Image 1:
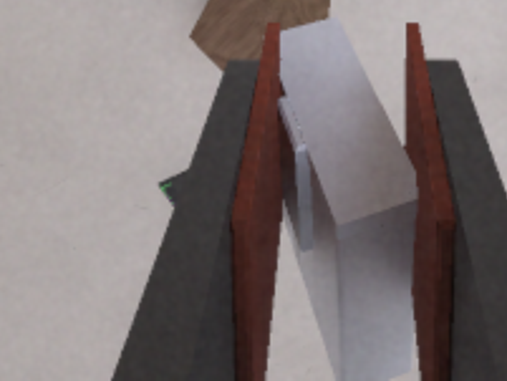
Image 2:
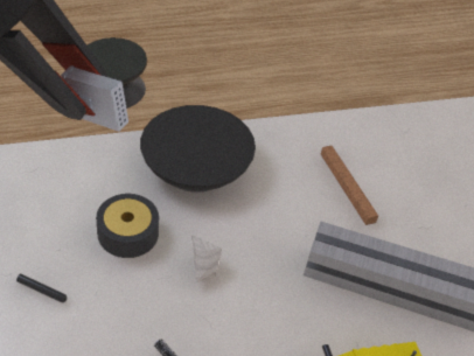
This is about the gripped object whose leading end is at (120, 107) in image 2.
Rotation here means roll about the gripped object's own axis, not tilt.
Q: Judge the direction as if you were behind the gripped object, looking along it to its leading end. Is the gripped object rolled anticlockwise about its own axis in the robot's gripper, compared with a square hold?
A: Yes
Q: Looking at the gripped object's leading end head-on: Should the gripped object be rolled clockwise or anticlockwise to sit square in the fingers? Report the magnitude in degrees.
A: Anticlockwise, 20°
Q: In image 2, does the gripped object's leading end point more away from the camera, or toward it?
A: Toward
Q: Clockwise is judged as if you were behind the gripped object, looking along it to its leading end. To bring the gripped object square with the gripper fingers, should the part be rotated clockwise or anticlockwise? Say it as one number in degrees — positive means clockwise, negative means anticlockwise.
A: 20
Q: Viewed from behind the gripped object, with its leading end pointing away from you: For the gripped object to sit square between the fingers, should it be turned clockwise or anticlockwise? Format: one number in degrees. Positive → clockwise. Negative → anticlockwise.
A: 20
